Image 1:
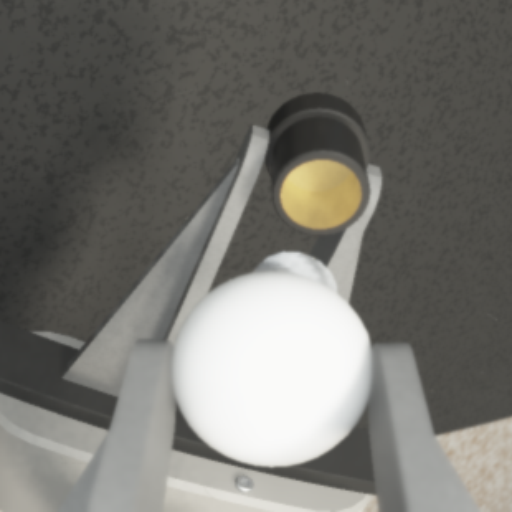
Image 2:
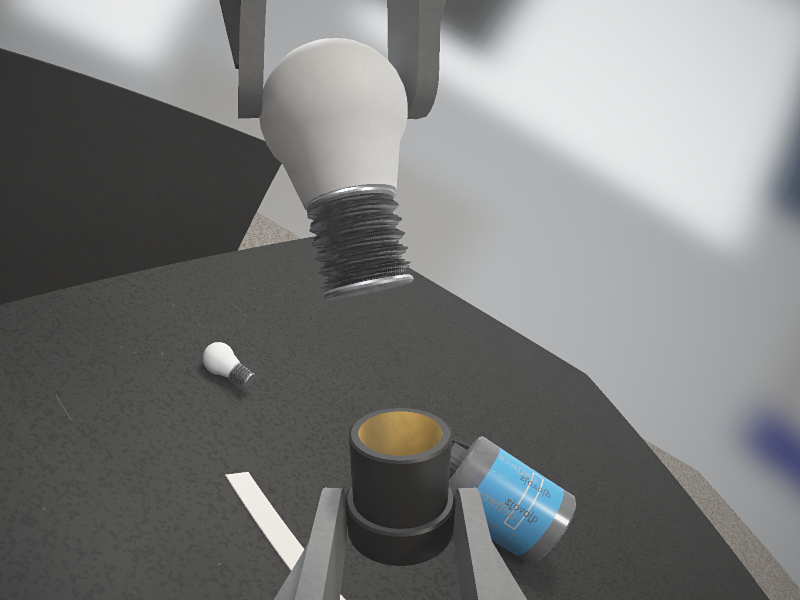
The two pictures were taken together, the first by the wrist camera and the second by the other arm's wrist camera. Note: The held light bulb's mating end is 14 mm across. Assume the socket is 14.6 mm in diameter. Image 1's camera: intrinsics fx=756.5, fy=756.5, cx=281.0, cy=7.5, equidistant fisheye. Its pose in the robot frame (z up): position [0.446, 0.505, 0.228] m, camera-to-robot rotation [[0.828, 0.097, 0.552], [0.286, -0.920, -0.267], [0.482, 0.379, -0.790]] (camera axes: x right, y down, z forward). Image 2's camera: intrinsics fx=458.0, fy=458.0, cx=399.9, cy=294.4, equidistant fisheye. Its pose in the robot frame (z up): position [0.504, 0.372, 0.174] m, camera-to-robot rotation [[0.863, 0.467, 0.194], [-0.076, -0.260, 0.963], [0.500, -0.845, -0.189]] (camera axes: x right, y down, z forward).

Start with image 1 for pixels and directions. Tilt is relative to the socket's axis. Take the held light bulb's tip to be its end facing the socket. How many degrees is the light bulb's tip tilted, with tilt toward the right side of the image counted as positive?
4°
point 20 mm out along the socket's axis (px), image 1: (327, 258)
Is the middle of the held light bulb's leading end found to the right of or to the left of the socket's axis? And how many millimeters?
left, 6 mm
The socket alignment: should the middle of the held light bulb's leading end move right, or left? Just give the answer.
right
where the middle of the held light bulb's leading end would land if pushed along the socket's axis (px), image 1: (289, 205)
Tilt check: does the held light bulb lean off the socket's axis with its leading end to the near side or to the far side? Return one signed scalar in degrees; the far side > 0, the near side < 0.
20
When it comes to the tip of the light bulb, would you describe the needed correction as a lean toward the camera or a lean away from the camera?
Toward
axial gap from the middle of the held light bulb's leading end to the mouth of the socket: 26 mm
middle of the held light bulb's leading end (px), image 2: (369, 291)
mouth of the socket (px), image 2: (400, 431)
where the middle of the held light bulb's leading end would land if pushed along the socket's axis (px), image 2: (372, 444)
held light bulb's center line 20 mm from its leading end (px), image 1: (279, 341)
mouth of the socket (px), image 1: (321, 195)
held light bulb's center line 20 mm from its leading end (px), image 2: (343, 162)
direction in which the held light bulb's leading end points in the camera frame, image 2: [0.20, 0.98, -0.02]
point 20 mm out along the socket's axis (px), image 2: (400, 323)
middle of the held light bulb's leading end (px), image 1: (291, 293)
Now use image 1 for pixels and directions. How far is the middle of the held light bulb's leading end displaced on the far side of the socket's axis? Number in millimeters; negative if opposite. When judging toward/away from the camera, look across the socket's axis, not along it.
2
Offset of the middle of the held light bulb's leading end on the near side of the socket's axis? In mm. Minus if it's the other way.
-2
